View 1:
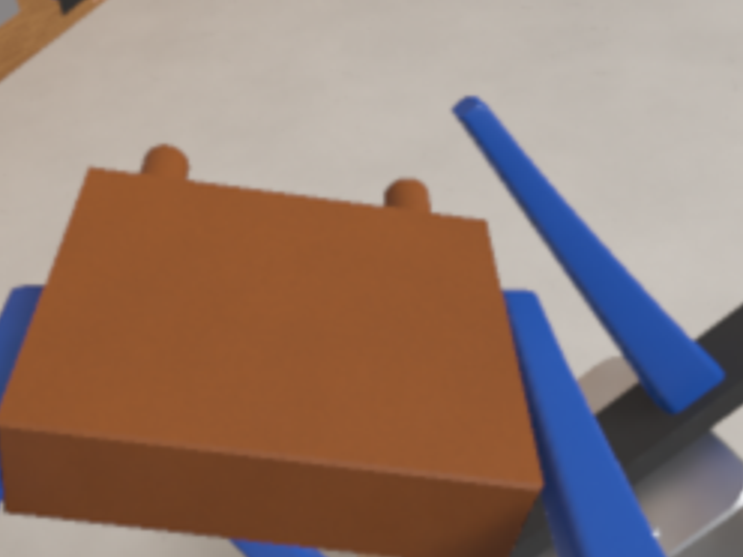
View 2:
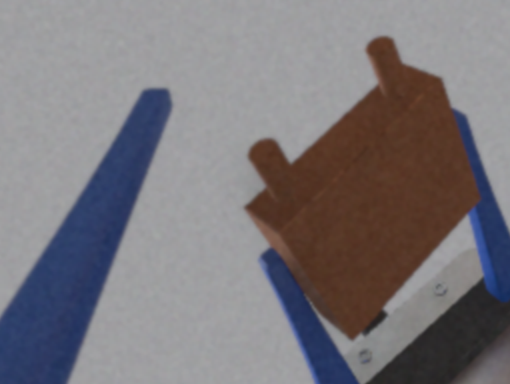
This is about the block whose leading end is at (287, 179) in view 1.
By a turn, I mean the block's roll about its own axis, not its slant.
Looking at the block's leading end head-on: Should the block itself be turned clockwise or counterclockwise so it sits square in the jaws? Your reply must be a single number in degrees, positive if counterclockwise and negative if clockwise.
-7
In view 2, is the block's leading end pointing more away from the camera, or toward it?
toward
